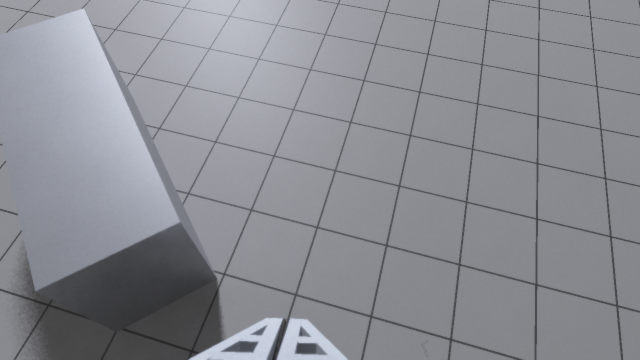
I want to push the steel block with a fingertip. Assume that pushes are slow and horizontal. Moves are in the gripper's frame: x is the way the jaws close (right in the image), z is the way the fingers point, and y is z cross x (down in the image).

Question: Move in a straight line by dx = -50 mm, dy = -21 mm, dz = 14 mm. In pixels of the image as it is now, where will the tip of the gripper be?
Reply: (132, 249)

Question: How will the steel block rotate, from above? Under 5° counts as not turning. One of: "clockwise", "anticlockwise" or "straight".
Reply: clockwise

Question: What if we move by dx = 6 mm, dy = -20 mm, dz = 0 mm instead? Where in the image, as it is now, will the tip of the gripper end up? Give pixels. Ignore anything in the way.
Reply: (308, 267)

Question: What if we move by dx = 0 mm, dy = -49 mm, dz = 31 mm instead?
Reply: (297, 164)

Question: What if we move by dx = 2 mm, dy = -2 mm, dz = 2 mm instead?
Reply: (294, 327)
